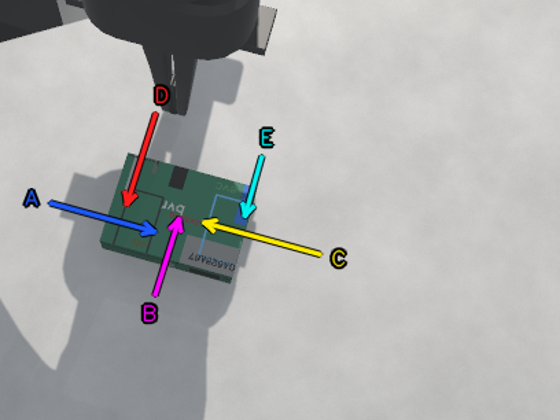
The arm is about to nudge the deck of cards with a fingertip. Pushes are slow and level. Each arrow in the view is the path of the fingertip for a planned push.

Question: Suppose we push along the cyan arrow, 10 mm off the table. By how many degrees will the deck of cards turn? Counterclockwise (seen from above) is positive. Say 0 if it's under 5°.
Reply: -18
